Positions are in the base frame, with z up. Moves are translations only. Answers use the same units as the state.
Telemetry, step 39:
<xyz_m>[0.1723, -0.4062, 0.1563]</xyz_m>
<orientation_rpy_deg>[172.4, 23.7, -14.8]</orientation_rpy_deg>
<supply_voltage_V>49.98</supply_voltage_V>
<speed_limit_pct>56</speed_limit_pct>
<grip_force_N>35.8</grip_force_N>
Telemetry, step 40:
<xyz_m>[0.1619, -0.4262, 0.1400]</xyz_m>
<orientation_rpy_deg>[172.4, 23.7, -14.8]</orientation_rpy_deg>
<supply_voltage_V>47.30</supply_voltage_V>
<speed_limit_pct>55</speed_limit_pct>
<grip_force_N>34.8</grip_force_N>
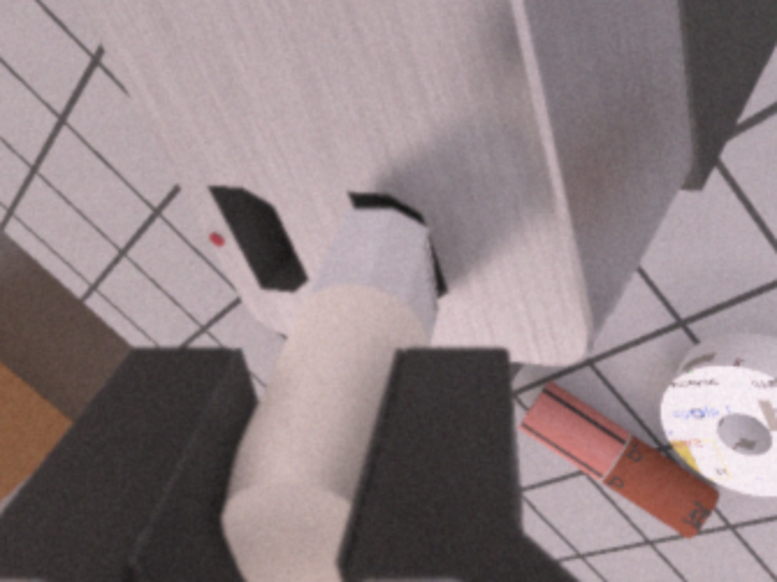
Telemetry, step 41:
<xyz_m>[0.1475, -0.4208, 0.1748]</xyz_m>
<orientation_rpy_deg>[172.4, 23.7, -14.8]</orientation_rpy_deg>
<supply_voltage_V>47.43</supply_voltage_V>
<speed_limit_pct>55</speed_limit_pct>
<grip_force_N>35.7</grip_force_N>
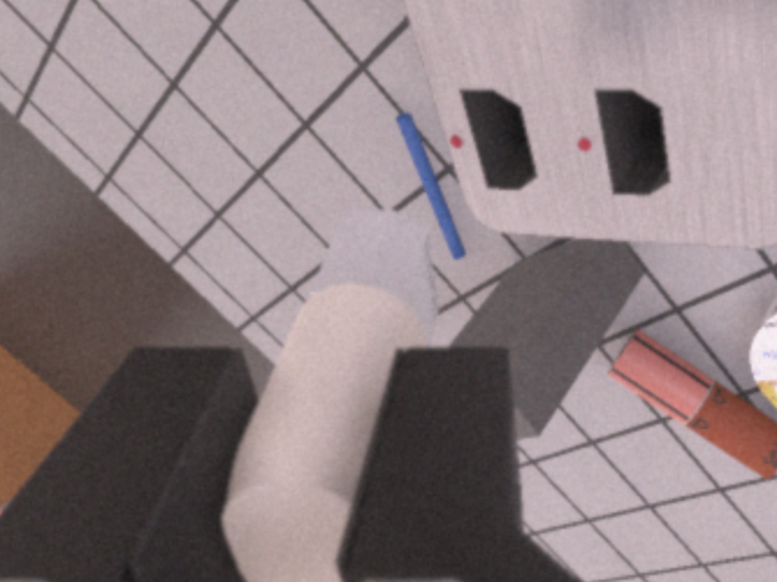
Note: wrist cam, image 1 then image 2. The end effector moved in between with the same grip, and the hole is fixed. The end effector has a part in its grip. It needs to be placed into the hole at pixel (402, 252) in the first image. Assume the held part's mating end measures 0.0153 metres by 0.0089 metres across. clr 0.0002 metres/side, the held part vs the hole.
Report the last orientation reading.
[172.4, 23.7, -14.8]
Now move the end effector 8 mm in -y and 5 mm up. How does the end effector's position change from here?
[0.0000, -0.0080, 0.0050]
